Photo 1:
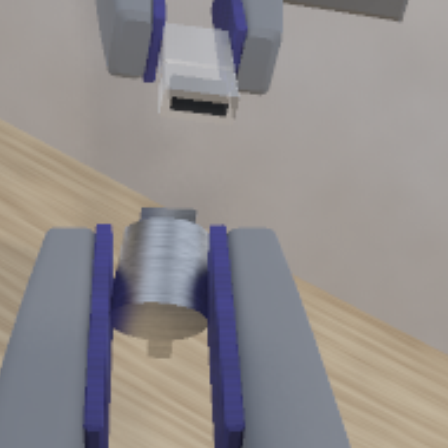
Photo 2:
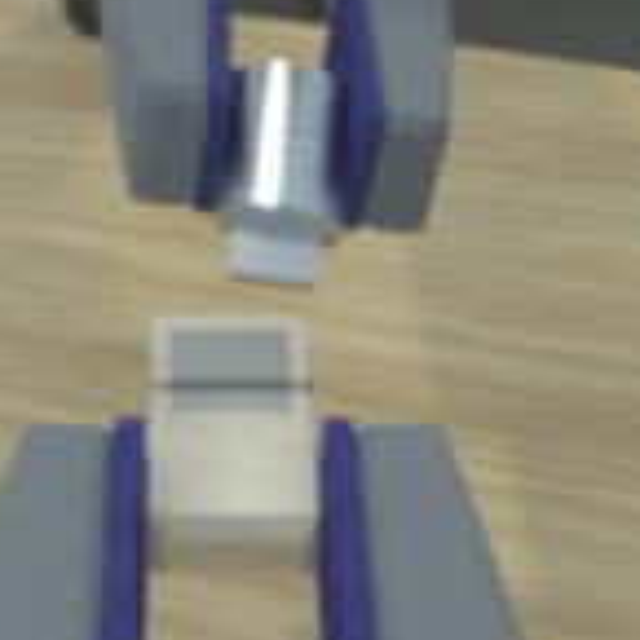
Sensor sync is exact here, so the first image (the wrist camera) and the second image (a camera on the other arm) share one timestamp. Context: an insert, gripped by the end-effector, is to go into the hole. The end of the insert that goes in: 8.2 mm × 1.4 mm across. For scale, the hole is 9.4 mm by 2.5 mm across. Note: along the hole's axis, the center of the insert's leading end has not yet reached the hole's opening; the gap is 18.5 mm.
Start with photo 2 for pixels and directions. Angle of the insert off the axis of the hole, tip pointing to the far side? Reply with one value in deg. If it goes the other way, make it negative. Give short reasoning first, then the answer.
Tip at (271, 282)
20 mm back along its center line: (285, 138)
If it were straight, that would be at (265, 165)
The difference has a component of 28.6 px to the near side
At about 8.5 px/mm, that's 28.6 / 8.5 = 3.4 mm
Its back end leans asin(3.4 / 20) = 10° that way, so its tip points to the far side
Answer: 10
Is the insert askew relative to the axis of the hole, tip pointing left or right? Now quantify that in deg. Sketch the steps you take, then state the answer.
Tip at (271, 282)
20 mm back along its center line: (285, 138)
If it were straight, that would be at (265, 165)
The difference has a component of 21.3 px right
At about 9.98 px/mm, that's 21.3 / 9.98 = 2.1 mm
Its back end leans asin(2.1 / 20) = 6° that way, so its tip points left
Answer: 6° left
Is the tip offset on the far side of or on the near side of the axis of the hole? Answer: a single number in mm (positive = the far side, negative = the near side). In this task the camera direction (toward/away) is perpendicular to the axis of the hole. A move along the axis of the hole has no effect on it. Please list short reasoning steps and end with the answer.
Photo 2: tip at (271, 282), hole at (229, 342)
Photo 1: tip at (169, 211), hole at (199, 106)
Let g be the gap along the axis, d the offset away from photo 2's camera, and s the offset to the right in photo 2
s ≈ 3.7 mm
In photo 2 it looks 5.4 mm out along the axis: 0.62 g - 0.79 d + 0.02 s = 5.4
In photo 1 it looks 15.3 mm out along the axis: 0.55 g + 0.8 d - 0.25 s = 15.3
Solving: g = 18.4 mm, d = 7.7 mm
Answer: 7.7
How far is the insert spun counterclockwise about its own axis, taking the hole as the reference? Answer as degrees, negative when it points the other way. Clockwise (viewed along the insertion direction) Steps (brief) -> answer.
Across its tip, its midline runs from (229, 275) to (313, 289)
Matched to the hole, that would run from (228, 279) to (314, 284)
So it's rolled about 8° counterclockwise
Answer: 8
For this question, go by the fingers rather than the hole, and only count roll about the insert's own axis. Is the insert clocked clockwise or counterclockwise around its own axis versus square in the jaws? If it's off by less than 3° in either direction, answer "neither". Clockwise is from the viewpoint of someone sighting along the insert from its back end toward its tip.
neither
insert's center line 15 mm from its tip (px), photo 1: (163, 265)
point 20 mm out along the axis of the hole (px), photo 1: (205, 182)
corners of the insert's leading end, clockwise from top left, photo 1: (143, 207), (195, 209), (194, 216), (143, 214)
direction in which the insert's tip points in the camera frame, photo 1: [0.08, -0.41, 0.91]
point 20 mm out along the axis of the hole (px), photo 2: (226, 204)
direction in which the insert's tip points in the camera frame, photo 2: [-0.10, 0.70, -0.71]
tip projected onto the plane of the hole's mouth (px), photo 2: (278, 413)
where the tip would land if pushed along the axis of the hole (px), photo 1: (166, 141)
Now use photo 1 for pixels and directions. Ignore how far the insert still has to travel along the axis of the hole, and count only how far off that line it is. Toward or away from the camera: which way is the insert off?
Away from the camera
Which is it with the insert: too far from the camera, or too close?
Too far from the camera, 6.4 mm.
